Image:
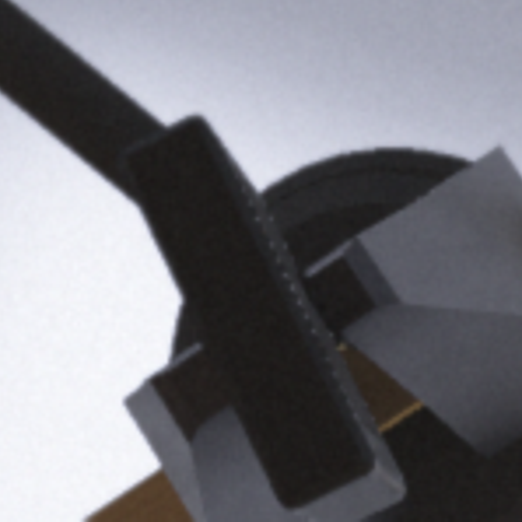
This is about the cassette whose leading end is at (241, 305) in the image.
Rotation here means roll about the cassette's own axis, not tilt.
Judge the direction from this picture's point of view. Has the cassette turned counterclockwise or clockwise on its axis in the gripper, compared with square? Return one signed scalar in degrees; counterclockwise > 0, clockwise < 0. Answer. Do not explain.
-7
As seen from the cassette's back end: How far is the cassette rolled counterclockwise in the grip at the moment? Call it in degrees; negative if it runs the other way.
7
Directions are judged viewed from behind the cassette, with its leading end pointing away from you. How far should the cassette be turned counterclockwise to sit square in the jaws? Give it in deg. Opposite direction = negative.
-7
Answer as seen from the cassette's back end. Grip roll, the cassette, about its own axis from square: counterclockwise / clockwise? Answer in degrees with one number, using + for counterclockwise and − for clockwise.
7
